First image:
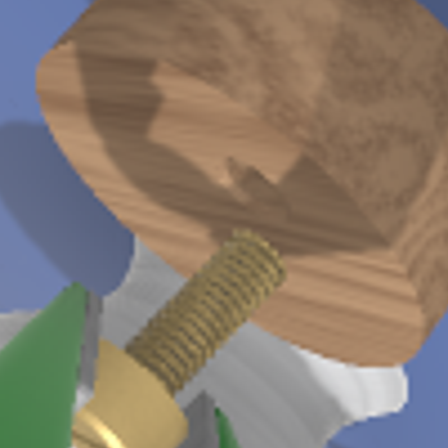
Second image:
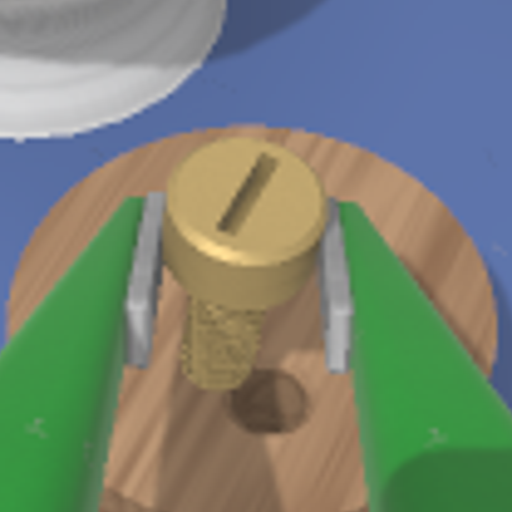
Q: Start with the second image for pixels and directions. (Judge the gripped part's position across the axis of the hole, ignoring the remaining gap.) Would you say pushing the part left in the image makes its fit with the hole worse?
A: Yes
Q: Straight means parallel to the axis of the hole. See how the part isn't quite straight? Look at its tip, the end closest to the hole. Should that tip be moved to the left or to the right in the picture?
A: Right
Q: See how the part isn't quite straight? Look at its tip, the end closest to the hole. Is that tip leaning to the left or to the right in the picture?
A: Left
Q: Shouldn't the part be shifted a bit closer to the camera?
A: Yes
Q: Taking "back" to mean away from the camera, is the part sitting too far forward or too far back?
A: too far back
